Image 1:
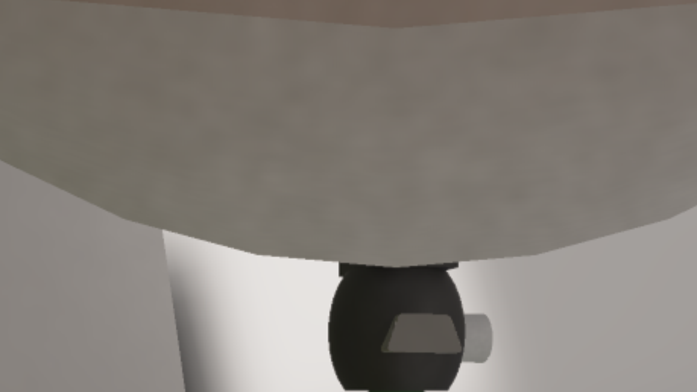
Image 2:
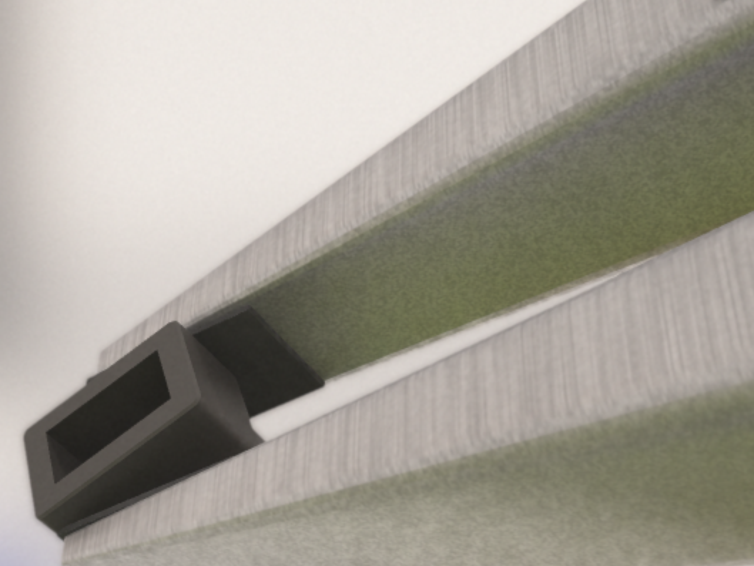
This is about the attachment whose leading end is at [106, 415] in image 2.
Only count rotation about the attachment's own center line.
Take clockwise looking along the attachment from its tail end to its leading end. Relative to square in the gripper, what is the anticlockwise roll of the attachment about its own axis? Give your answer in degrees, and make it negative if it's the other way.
-19
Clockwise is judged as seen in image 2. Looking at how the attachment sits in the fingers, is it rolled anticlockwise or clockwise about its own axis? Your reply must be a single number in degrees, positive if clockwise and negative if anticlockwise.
-19
